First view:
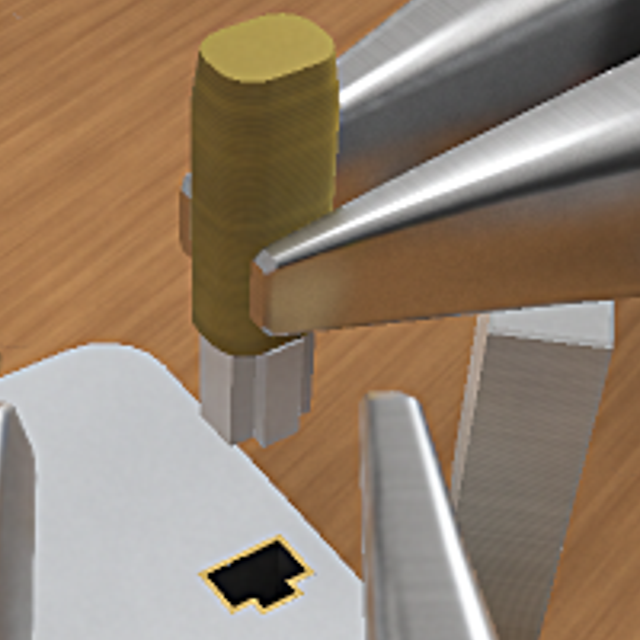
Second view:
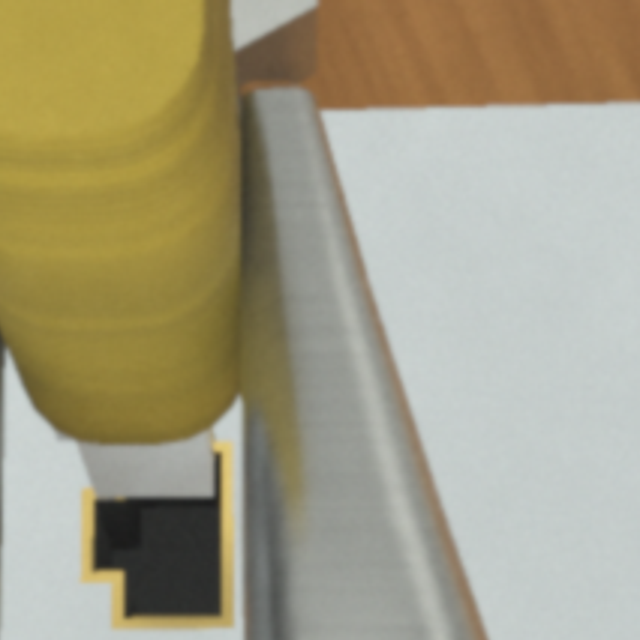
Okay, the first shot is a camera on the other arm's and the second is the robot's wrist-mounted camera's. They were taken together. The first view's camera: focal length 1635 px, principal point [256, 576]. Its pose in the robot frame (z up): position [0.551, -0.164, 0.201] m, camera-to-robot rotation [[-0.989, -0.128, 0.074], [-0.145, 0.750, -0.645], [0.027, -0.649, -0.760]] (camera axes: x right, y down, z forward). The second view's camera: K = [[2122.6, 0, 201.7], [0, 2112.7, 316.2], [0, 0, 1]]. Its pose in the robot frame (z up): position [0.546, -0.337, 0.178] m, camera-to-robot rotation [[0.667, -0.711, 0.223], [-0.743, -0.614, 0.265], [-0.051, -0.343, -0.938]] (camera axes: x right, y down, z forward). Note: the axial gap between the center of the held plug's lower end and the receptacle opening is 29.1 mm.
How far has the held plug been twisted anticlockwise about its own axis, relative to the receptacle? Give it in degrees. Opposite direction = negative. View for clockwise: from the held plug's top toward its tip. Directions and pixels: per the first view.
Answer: 0.0
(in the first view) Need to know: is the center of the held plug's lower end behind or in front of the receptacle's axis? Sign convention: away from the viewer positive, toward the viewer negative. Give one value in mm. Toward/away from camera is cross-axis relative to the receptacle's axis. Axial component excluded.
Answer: 0
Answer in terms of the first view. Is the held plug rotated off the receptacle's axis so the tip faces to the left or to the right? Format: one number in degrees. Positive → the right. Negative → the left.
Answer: 0.2
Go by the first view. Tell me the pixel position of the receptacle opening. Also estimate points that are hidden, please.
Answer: [256, 573]
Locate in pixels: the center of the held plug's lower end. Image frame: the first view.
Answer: [255, 414]
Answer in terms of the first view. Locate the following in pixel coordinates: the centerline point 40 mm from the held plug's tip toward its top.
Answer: [264, 130]
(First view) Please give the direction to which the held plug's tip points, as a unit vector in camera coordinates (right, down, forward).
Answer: [-0.02, 0.65, 0.76]
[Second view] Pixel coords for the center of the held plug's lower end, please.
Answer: [155, 399]
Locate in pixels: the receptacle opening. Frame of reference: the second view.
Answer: [173, 534]
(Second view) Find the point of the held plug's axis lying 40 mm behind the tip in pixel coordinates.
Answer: [87, 88]
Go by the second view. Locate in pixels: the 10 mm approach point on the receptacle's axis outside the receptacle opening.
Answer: [163, 496]
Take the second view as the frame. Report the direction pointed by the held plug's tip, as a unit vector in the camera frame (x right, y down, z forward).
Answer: [0.05, 0.34, 0.94]
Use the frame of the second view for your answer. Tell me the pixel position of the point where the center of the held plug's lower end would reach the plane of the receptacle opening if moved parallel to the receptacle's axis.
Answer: [185, 526]
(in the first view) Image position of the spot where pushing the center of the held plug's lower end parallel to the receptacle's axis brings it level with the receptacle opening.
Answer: [249, 570]
